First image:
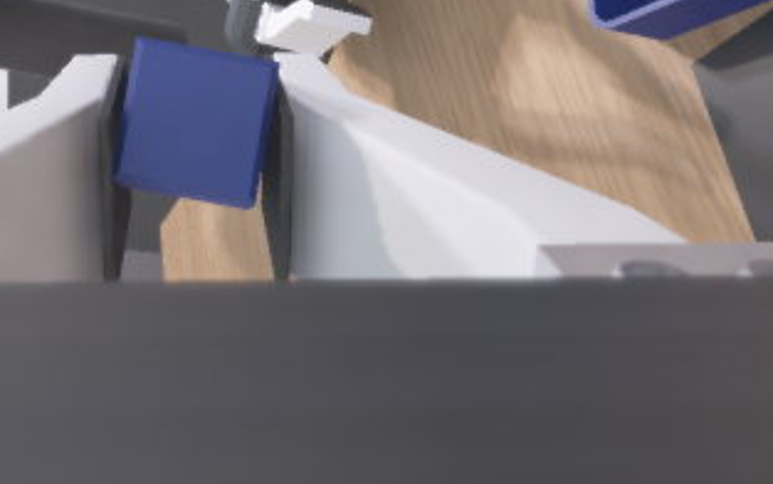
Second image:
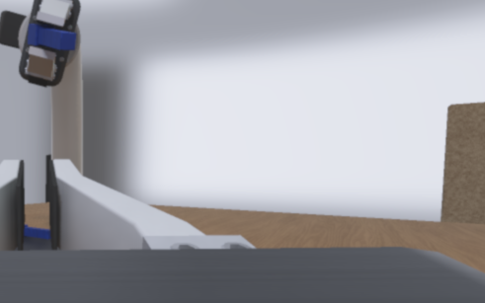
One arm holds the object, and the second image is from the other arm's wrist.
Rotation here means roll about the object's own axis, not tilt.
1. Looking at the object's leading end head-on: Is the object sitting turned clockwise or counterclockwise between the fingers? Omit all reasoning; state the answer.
Counterclockwise
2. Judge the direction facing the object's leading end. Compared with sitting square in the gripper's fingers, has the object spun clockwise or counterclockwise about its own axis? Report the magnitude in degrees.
Counterclockwise, 11°
